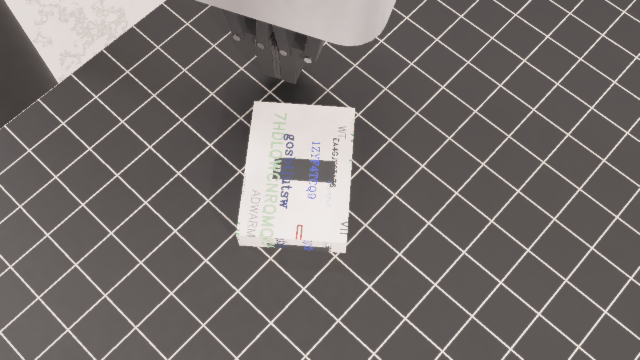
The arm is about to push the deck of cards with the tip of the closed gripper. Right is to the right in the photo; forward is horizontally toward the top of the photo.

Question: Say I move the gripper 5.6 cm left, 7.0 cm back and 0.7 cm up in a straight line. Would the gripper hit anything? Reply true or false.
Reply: true
